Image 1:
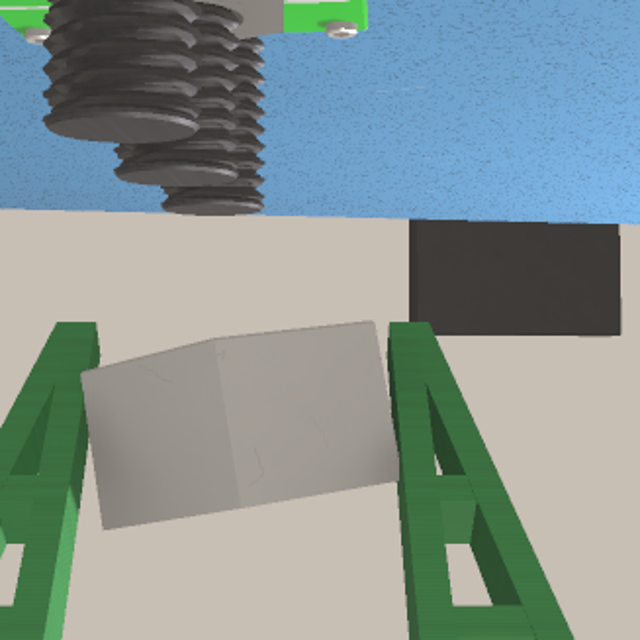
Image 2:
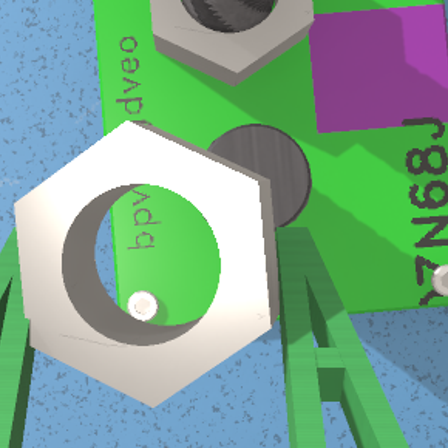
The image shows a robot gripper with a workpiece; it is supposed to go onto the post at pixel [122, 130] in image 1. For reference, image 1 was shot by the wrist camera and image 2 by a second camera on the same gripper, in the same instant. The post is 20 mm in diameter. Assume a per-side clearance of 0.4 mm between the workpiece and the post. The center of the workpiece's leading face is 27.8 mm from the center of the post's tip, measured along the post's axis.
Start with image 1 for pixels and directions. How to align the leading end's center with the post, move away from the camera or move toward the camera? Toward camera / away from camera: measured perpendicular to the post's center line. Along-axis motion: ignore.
Away
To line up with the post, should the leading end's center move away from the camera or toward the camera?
Away
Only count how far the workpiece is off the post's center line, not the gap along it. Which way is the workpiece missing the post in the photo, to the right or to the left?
It's missing it to the right.
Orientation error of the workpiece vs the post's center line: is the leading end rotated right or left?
Left
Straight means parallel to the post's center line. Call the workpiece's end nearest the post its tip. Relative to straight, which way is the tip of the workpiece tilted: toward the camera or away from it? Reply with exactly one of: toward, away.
away
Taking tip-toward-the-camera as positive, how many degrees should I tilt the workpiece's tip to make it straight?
6 degrees
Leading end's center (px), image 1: [236, 353]
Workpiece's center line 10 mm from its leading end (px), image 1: [251, 440]
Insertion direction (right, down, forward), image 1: [0.00, -1.00, 0.06]
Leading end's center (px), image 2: [165, 253]
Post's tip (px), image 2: [255, 178]
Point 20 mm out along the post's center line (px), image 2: [263, 169]
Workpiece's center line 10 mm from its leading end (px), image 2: [151, 259]
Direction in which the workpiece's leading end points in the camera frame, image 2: [0.16, -0.03, 0.99]
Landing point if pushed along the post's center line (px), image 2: [169, 253]
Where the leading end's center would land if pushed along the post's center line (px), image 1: [237, 110]
